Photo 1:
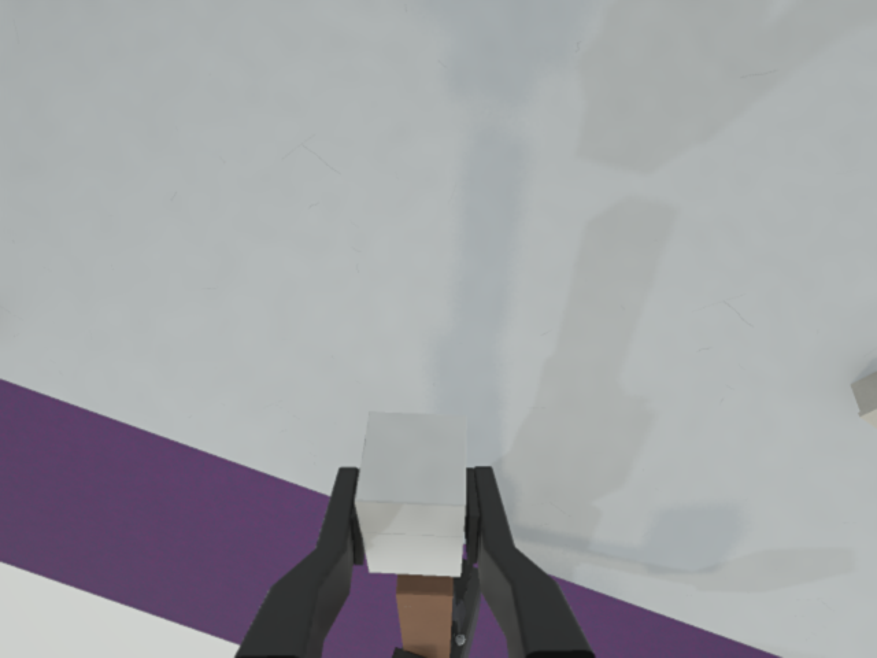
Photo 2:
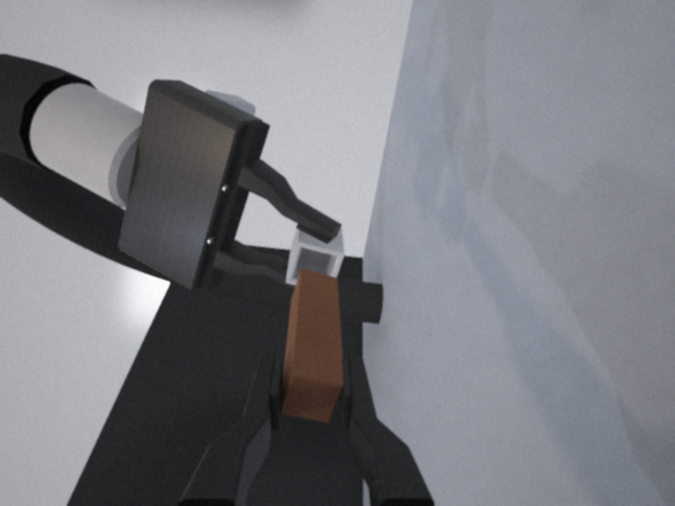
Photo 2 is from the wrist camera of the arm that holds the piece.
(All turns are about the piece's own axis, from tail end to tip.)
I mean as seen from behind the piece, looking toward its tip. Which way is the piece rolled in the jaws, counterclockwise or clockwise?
clockwise
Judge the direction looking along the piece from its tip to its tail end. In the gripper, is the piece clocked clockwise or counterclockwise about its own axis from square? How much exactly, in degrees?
15° counterclockwise
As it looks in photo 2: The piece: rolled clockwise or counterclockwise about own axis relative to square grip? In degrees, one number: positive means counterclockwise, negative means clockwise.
-15
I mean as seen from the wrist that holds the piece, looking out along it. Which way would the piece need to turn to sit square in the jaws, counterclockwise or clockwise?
counterclockwise
